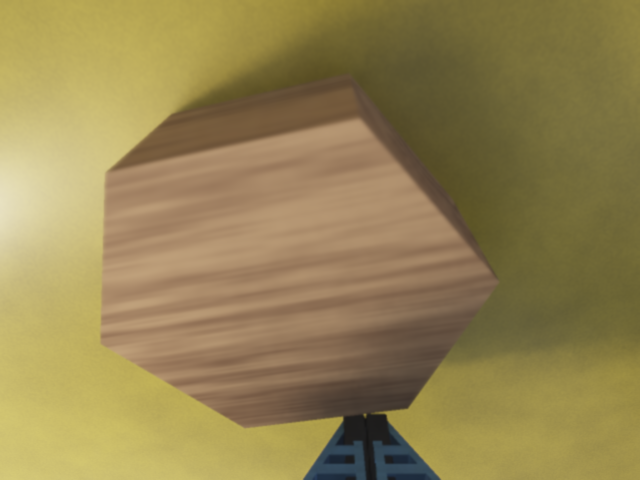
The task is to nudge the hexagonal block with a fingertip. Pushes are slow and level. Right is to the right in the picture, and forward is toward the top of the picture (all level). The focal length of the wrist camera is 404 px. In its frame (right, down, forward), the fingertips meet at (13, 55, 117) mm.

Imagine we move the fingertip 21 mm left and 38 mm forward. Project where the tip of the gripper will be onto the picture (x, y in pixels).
(283, 334)

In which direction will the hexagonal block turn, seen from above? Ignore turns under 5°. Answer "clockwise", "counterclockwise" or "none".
clockwise
